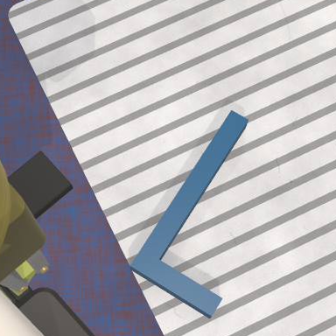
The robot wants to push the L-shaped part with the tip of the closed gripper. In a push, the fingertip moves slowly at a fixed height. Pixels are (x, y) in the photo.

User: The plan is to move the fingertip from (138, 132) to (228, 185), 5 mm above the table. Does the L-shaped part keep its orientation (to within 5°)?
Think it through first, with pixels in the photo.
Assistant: In the photo, it goes mostly right.
The center of mass is at (188, 219).
The push's line passes above the center of mass.
Pushing right, above the center of mass, turns it clockwise.
Answer: No
